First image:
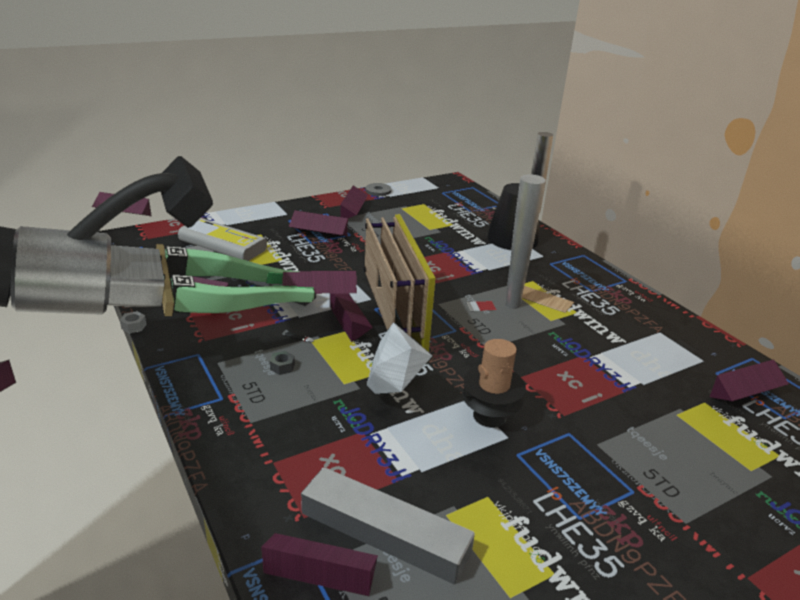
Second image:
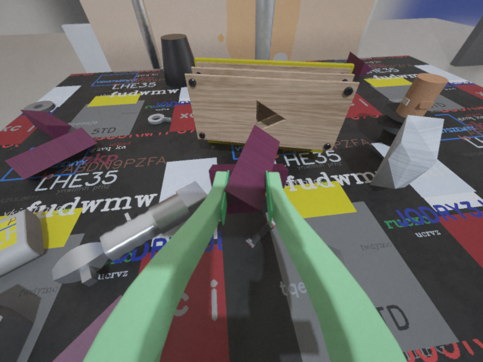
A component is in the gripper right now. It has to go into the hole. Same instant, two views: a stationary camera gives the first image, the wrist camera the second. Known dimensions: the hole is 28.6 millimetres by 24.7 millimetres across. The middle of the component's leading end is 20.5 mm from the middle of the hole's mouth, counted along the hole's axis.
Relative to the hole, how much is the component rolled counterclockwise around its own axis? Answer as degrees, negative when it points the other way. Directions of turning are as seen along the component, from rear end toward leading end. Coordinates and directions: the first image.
+1

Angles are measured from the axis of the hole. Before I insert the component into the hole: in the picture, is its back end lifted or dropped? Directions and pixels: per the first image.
Lifted

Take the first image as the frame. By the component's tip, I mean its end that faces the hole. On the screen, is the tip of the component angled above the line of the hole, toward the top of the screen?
No

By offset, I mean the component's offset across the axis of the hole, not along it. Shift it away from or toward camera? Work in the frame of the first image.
Toward

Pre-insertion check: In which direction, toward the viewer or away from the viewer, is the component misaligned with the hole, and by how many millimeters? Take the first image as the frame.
Away from the viewer, 3.5 mm

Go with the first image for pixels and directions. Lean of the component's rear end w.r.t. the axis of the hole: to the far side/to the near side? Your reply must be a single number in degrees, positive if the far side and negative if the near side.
+6

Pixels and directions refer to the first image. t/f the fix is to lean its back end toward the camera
true

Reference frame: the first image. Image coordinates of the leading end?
(356, 285)

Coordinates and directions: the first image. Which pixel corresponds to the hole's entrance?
(378, 278)

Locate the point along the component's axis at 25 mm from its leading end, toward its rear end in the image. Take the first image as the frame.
(329, 286)

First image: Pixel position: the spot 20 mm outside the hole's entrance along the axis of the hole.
(356, 279)

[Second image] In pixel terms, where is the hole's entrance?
(265, 118)

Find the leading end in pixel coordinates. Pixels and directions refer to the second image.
(262, 139)

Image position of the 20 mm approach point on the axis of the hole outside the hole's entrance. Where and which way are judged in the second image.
(263, 131)

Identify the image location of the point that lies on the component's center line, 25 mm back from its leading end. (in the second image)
(254, 159)

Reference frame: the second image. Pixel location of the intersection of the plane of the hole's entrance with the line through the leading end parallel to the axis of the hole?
(264, 125)

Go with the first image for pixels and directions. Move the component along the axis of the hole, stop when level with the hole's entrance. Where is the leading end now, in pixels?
(377, 284)
